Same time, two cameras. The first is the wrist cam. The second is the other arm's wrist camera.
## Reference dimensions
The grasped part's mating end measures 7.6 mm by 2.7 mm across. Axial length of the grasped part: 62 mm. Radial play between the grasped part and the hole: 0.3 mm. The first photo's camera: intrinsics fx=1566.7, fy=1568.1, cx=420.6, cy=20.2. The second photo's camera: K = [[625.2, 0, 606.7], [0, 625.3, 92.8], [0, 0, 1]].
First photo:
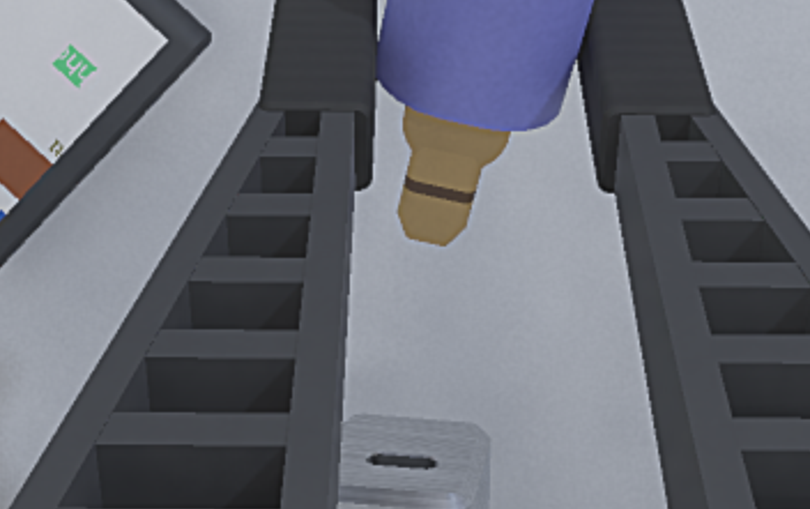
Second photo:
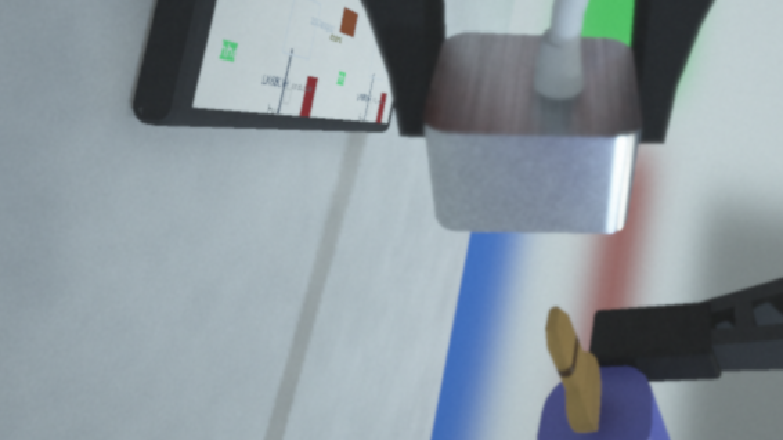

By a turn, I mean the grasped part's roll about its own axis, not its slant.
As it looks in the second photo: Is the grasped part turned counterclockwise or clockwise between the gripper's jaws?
counterclockwise

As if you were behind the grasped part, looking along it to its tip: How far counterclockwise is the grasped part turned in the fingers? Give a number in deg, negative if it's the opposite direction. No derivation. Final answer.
-6

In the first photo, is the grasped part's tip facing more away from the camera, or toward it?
away
